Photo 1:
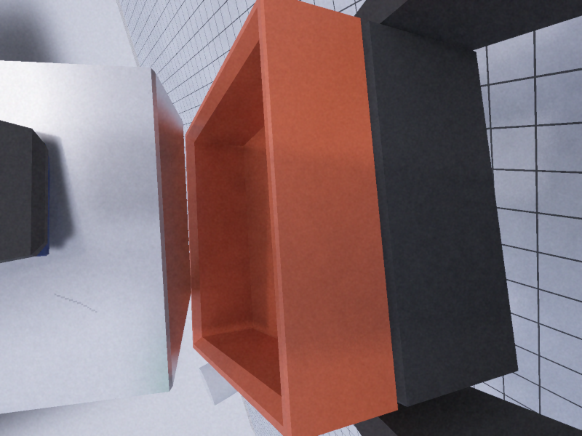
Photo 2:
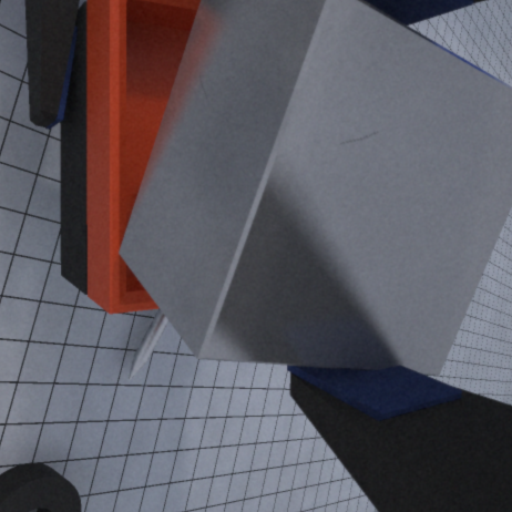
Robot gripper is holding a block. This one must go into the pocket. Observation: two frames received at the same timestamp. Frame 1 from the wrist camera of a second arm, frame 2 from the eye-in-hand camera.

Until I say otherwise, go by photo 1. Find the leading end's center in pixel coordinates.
x=179, y=219

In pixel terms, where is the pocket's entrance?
x=215, y=226

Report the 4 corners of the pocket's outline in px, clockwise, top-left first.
x=253, y=26, x=276, y=406, x=194, y=338, x=187, y=141

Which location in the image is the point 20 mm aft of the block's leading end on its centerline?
x=76, y=223

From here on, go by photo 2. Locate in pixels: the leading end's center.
x=268, y=160

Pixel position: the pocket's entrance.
x=258, y=151

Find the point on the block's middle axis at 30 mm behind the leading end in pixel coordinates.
x=363, y=204

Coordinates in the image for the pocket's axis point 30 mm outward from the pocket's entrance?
x=348, y=144

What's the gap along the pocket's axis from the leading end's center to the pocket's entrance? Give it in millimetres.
7.2 mm

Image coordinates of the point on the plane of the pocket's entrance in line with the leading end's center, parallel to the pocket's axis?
x=250, y=161

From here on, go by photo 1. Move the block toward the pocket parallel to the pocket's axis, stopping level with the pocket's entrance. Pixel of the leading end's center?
x=212, y=218

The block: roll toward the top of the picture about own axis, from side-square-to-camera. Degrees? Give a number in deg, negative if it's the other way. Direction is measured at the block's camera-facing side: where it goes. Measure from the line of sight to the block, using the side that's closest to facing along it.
-6

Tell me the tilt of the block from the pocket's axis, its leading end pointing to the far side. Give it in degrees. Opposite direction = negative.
-14

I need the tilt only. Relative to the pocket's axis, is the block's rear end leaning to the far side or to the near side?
Far side

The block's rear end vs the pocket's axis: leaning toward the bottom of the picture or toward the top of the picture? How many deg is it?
Down, 1 degree

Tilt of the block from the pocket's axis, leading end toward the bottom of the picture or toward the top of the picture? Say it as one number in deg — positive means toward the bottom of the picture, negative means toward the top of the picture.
-1

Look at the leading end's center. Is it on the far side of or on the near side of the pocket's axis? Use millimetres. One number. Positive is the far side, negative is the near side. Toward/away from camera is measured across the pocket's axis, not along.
2.5

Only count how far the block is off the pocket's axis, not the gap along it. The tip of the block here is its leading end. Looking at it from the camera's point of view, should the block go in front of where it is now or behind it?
front

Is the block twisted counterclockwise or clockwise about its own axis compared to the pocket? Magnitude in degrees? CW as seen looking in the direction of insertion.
Clockwise, 13 degrees

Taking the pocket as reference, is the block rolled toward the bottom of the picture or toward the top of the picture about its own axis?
Down

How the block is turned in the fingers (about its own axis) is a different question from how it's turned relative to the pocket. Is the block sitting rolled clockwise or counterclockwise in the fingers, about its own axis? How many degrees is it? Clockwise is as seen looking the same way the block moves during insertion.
Clockwise, 13 degrees

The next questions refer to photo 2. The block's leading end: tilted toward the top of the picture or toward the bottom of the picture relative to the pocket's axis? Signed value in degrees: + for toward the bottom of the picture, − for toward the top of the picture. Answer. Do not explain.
-14

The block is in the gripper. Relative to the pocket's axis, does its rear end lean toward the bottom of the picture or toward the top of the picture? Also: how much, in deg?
Down, 14 degrees

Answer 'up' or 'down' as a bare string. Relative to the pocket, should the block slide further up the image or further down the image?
up

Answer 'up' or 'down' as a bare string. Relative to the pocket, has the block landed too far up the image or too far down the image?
down

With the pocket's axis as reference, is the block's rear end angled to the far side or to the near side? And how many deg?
Near side, 2 degrees

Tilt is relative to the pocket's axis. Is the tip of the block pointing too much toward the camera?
No
